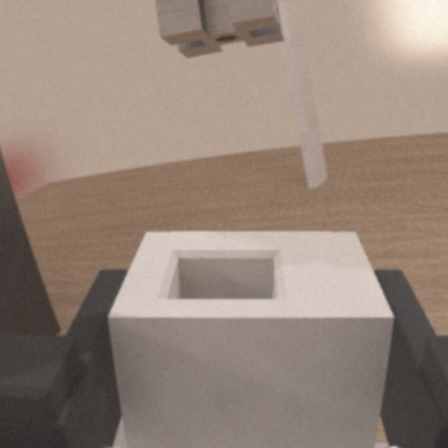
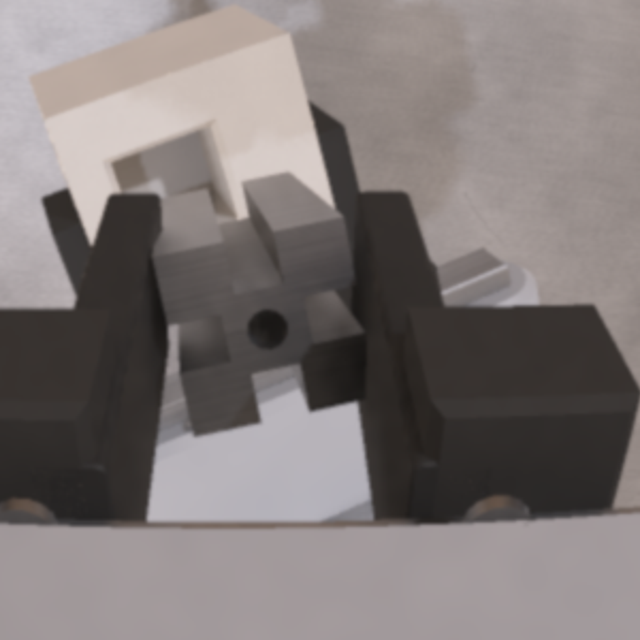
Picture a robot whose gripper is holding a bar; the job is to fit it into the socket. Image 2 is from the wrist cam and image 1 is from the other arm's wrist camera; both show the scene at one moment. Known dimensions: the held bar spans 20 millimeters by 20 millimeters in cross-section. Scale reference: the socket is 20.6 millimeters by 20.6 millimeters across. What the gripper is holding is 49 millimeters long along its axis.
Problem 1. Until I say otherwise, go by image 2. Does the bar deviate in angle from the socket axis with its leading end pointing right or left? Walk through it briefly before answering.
Leading end at (237, 248)
30 mm back along its center line: (253, 290)
If it were straight, that would be at (304, 335)
The difference has a component of 48.3 px left
At about 7.7 px/mm, that's 48.3 / 7.7 = 6.3 mm
Its rear end leans asin(6.3 / 30) = 12° that way, so its leading end points right
Answer: right
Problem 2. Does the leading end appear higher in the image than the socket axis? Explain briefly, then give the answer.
Leading end at (237, 248), socket at (177, 193)
Gap along the axis ≈ 44.9 mm
Pushed straight in, it lands at (172, 163)
Its miss has a component of 30.5 px up in the image
Scale that way ≈ 4.89 px/mm
Offset = 30.5 / 4.89 = 6.2 mm
Answer: yes
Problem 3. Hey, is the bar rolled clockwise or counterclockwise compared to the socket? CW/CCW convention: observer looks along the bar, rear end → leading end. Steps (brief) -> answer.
Across its leading end, its midline runs from (173, 262) to (301, 235)
Matched to the socket, that would run from (175, 269) to (299, 228)
So it's rolled about 7° clockwise
Answer: clockwise
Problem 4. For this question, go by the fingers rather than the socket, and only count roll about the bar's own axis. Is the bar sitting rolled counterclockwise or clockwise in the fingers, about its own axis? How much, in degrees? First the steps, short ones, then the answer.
Across its leading end, its midline runs from (173, 262) to (301, 235)
Square in the fingers, that would run from (171, 250) to (302, 247)
So it's rolled about 11° counterclockwise
Answer: counterclockwise, 11°
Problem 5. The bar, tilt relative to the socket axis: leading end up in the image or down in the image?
down
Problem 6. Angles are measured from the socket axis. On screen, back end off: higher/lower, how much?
Higher, 13°
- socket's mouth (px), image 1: (223, 272)
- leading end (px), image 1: (226, 38)
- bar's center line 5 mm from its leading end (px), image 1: (223, 13)
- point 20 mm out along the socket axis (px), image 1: (221, 173)
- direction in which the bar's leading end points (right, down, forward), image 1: [0.14, 0.97, 0.19]
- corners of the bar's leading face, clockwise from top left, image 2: (159, 198), (289, 171), (313, 297), (187, 324)
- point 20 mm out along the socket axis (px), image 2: (203, 229)
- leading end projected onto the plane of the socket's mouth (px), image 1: (229, 259)
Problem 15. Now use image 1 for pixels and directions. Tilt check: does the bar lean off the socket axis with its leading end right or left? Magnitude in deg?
right, 8°
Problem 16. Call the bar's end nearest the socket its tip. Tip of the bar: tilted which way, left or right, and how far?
8° to the right
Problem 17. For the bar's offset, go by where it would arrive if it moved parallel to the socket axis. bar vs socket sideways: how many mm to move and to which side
1.2 mm, left
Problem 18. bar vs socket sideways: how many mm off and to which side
1.2 mm, right
